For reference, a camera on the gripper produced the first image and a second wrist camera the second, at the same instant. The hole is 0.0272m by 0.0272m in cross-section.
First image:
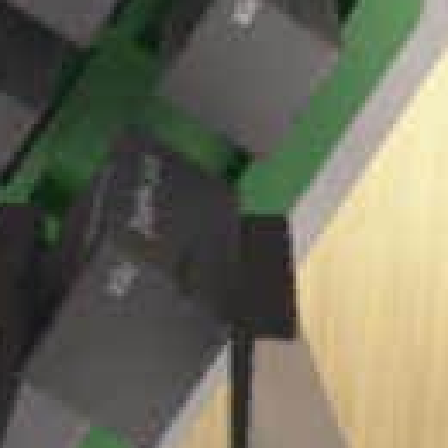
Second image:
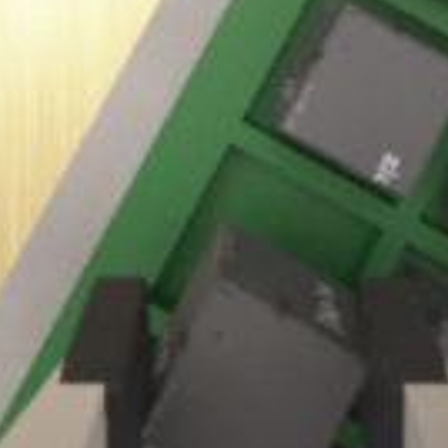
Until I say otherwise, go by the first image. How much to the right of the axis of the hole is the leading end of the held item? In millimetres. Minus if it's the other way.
1.8
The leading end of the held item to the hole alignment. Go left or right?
left
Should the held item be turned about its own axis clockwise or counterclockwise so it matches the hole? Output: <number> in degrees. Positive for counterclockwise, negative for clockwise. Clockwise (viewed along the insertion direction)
0
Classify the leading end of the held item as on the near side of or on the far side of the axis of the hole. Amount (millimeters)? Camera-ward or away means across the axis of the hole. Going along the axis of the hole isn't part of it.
3.2 mm to the near side
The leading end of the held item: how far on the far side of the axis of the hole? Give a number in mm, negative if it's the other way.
-3.2
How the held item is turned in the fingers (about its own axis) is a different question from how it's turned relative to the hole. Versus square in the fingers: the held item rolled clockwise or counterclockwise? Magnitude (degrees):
29 deg clockwise
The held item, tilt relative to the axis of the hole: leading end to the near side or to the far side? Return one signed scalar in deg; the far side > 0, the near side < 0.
0
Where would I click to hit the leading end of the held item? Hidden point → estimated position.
[149, 207]
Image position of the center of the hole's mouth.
[142, 174]
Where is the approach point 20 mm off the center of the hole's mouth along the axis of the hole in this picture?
[125, 267]
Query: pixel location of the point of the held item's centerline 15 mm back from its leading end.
[136, 286]
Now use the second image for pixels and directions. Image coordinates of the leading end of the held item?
[252, 315]
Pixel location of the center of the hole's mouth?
[265, 265]
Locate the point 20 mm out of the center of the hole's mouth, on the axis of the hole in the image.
[268, 315]
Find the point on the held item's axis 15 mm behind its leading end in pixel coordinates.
[252, 362]
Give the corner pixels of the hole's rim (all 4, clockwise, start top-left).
[229, 142], [385, 230], [301, 391], [144, 300]
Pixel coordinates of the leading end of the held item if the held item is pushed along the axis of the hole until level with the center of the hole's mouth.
[251, 285]
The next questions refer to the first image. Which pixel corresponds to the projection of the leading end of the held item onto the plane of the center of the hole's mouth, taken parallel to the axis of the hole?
[157, 156]
